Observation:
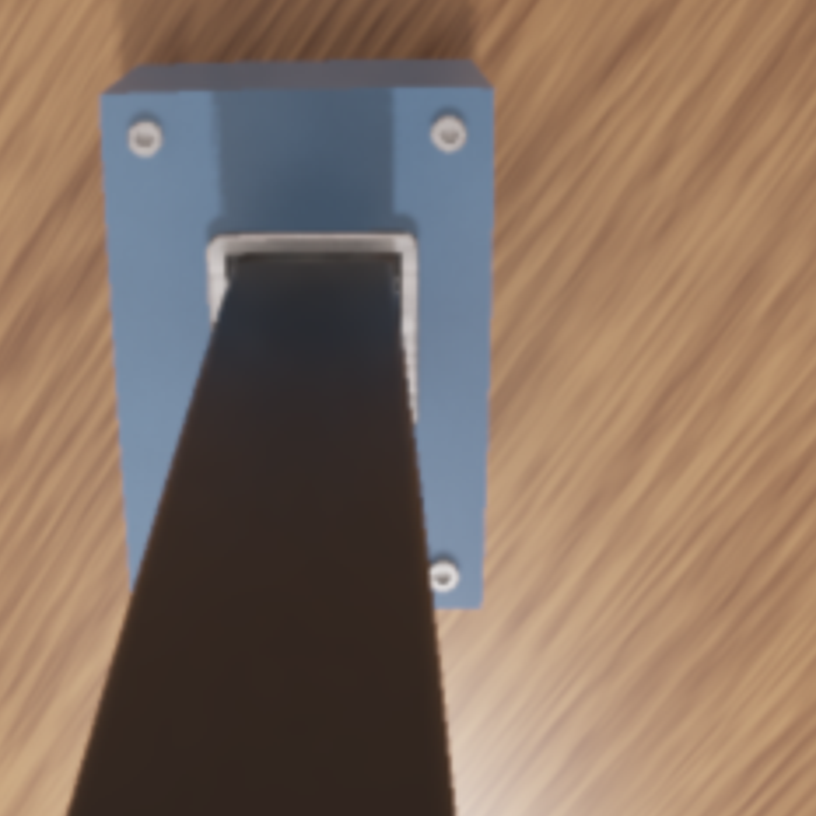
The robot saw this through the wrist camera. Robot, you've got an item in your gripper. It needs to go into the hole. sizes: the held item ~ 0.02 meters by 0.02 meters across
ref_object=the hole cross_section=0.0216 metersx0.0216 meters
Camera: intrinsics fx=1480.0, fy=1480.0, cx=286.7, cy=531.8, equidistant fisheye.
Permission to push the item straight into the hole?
Yes. It's lined up and straight, so guide it straight in.
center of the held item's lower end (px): x=314, y=341
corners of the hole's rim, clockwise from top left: x=224, y=253, x=402, y=251, x=401, y=418, x=230, y=419
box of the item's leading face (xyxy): [229, 261, 396, 419]
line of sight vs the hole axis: 16.6°
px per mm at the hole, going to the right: 8.1
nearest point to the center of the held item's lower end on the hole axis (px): x=314, y=341
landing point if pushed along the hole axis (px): x=314, y=337
